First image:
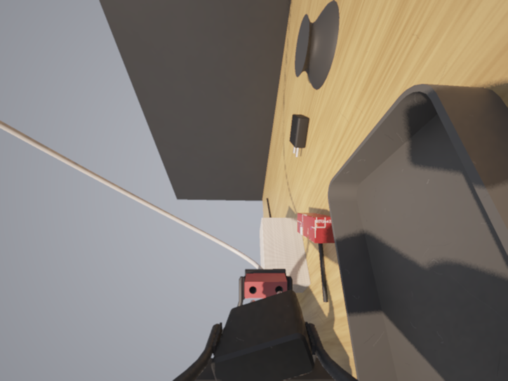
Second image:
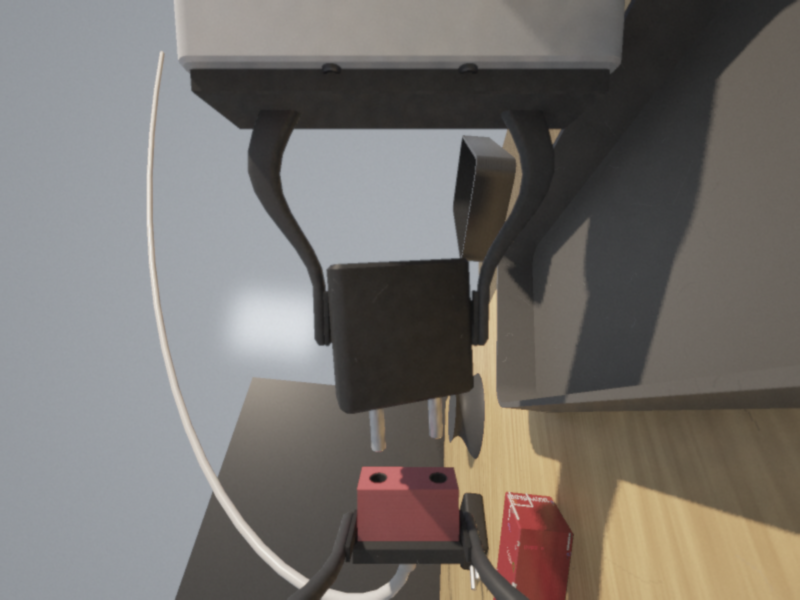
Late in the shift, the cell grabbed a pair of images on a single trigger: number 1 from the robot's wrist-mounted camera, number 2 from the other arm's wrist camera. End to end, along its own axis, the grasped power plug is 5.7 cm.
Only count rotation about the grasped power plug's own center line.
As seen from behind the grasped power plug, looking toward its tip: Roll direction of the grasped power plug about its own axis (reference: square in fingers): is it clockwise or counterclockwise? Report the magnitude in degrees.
18° counterclockwise
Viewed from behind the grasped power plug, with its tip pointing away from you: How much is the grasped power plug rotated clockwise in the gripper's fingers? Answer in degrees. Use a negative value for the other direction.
-18
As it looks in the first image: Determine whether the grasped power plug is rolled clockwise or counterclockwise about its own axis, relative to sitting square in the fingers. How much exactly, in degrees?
18° counterclockwise
